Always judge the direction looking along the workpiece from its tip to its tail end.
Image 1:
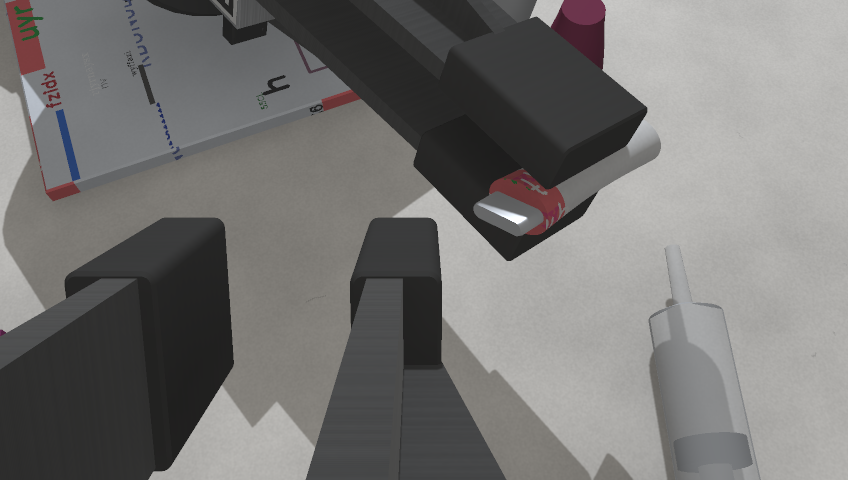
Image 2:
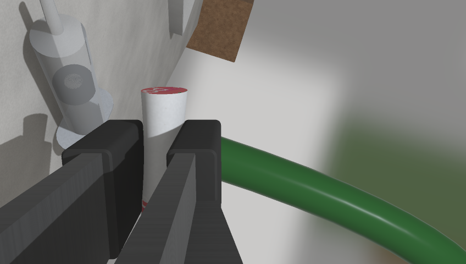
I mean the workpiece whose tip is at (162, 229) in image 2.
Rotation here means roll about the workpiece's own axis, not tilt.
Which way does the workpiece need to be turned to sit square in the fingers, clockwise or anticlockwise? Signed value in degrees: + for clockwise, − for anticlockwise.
25
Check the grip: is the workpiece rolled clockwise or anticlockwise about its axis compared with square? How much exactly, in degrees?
Anticlockwise, 25°
